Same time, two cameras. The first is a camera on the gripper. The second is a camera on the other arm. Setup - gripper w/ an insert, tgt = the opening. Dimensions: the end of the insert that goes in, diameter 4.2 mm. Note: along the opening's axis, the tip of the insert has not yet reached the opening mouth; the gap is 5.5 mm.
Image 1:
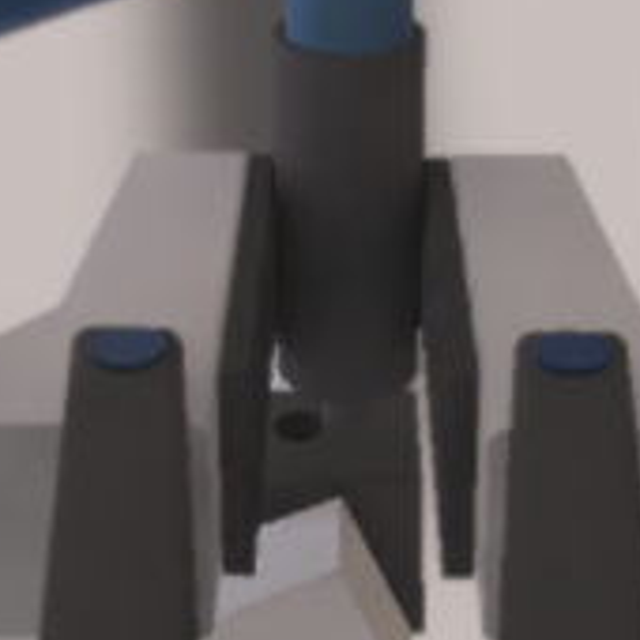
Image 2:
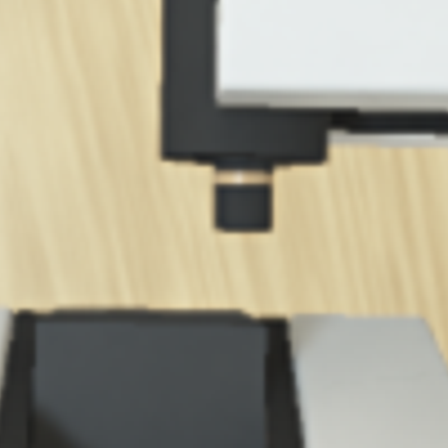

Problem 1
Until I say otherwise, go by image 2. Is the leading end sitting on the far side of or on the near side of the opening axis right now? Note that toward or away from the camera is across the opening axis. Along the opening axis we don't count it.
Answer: far side

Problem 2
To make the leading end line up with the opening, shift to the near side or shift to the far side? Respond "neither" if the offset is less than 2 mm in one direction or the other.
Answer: near side

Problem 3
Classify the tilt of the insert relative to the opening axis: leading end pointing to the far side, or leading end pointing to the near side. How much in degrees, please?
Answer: near side, 1.4°

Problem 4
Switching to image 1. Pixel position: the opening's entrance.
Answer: (299, 426)

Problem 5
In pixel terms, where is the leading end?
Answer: (348, 415)

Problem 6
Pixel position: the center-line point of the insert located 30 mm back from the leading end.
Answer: (349, 82)

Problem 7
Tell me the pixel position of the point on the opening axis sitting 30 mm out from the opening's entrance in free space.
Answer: (287, 114)

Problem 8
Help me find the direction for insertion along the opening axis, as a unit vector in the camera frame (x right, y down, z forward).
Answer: [0.03, 0.95, 0.30]

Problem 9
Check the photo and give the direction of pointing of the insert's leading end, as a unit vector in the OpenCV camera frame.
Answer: [0.01, 0.95, 0.30]

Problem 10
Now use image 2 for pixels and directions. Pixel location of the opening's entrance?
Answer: (141, 311)

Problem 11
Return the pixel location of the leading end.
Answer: (242, 231)

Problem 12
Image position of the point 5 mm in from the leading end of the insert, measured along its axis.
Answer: (244, 159)

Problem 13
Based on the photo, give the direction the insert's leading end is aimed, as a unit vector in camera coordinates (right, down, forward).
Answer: [-0.02, 0.99, -0.12]

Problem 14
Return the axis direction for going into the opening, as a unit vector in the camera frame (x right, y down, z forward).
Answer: [-0.02, 1.00, -0.09]

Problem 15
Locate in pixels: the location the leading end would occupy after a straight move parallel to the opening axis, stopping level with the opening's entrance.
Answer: (241, 311)

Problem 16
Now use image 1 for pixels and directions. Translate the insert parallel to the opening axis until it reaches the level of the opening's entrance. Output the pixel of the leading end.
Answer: (349, 471)
